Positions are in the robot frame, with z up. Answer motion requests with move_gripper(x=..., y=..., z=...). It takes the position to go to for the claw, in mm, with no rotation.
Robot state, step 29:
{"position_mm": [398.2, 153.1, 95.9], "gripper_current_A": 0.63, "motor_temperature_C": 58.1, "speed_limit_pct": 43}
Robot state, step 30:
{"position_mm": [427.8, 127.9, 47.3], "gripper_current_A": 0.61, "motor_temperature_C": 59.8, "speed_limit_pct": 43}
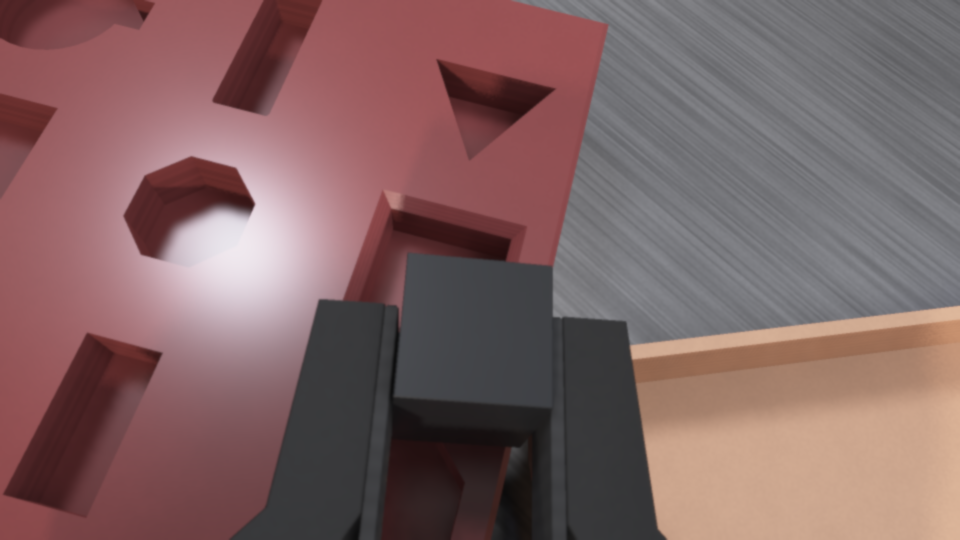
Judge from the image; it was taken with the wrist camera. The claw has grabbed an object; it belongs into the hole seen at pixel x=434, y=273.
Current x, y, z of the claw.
[427.8, 127.9, 47.3]
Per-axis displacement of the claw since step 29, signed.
[29.6, -25.2, -48.6]
